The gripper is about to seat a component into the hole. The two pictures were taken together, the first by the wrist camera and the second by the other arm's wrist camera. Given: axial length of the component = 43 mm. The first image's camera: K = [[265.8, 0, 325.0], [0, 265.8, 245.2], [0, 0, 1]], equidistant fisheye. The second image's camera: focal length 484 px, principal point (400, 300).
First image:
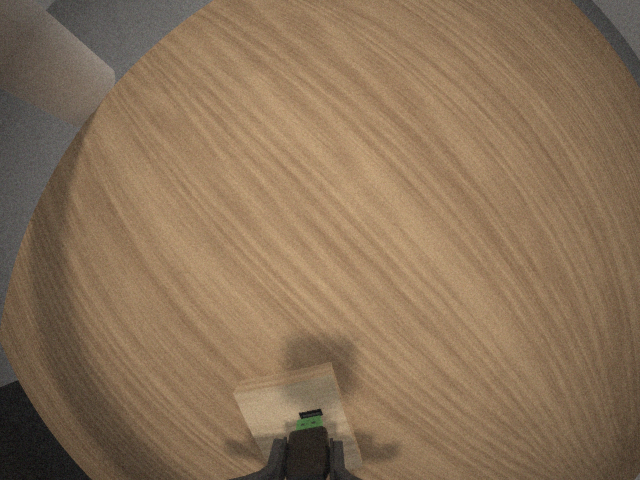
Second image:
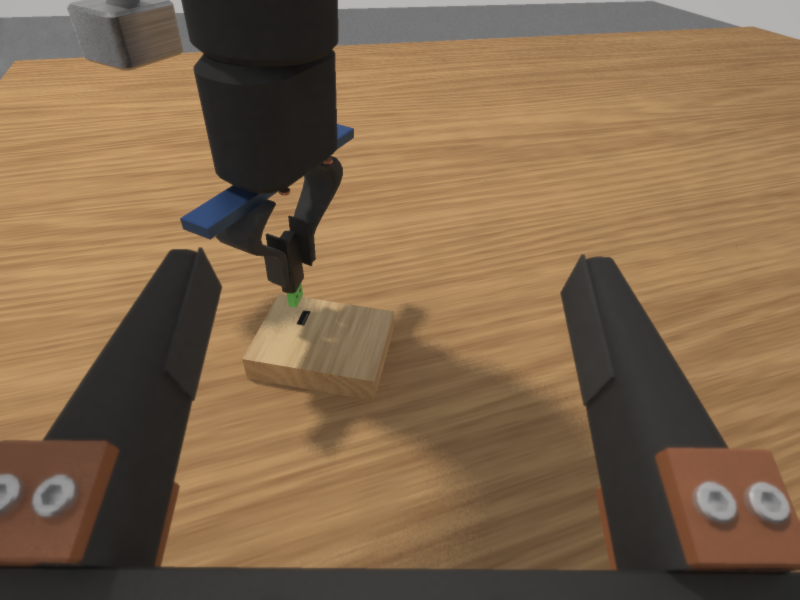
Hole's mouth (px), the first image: (310, 414)
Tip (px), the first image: (309, 420)
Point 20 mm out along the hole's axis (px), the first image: (309, 436)
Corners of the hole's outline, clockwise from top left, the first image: (298, 412), (320, 408), (323, 415), (301, 419)
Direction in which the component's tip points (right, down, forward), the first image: [-0.02, 0.06, 1.00]
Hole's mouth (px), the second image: (303, 317)
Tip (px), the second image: (296, 300)
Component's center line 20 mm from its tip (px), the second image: (291, 272)
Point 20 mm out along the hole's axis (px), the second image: (300, 292)
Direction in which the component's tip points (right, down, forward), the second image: [-0.01, 0.77, 0.64]
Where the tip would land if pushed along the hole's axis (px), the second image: (298, 315)
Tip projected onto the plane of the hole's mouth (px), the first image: (310, 408)
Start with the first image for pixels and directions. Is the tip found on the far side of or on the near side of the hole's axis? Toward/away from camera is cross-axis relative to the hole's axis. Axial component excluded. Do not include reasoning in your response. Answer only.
Near side
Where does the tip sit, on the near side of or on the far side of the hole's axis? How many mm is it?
3.9 mm to the near side
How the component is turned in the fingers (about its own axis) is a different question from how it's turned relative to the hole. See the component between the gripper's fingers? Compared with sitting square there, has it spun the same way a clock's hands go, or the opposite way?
It has spun the opposite way to a clock's hands, by 15°.
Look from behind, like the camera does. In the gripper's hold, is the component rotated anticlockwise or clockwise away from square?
It's rotated anticlockwise by 15 degrees.
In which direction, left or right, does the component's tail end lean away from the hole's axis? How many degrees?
0°
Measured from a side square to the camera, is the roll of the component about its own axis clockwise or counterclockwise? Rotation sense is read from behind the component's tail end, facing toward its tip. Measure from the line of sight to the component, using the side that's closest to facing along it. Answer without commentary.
Counterclockwise
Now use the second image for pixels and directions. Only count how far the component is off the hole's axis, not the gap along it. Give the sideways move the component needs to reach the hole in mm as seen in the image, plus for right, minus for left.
+3.0 mm
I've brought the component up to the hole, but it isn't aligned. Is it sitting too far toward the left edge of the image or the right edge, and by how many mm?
The left edge, 3.0 mm
